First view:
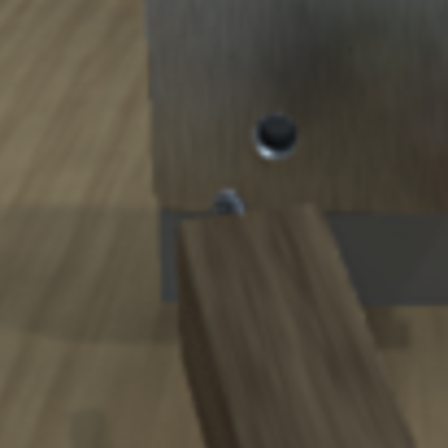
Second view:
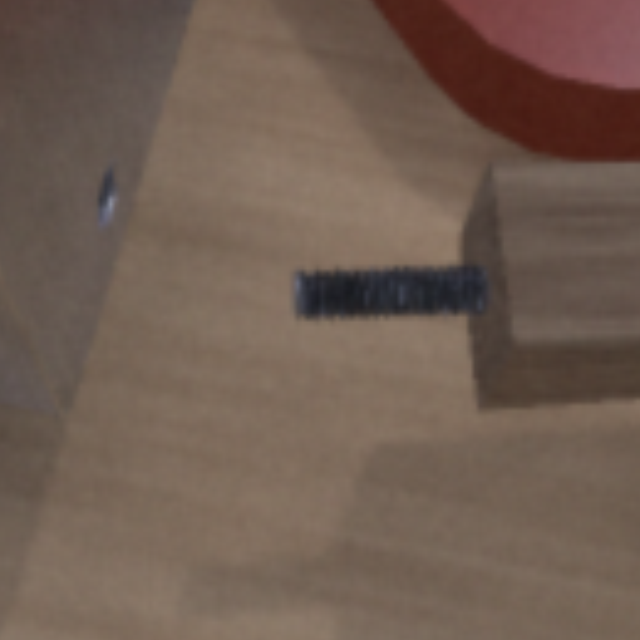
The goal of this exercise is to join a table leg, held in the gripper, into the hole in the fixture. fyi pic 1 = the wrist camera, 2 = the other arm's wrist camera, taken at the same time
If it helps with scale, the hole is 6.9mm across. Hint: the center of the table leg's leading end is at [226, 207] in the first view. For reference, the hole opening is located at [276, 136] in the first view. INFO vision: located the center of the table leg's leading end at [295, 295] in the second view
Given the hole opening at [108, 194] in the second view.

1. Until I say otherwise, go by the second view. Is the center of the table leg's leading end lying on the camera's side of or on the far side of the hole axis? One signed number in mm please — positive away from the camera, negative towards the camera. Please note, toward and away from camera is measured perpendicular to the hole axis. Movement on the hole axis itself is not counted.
-1

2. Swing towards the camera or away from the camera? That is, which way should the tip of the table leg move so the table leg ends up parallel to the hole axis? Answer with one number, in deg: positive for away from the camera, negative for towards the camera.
10.6

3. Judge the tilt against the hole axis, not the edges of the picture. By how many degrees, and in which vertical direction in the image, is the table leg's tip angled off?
13.1° down

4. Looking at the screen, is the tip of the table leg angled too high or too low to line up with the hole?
Too low

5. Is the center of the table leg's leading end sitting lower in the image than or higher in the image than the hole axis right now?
lower

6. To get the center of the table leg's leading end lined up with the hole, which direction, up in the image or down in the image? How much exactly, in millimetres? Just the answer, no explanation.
up, 7 mm
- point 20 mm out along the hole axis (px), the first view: [267, 187]
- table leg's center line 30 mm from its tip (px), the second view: [563, 286]
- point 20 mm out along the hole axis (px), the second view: [283, 229]
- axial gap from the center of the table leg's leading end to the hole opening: 23 mm
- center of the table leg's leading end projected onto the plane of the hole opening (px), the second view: [94, 254]
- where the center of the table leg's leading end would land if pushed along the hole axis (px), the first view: [240, 147]

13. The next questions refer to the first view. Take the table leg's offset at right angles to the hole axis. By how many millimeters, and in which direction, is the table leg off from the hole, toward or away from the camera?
4 mm away from the camera
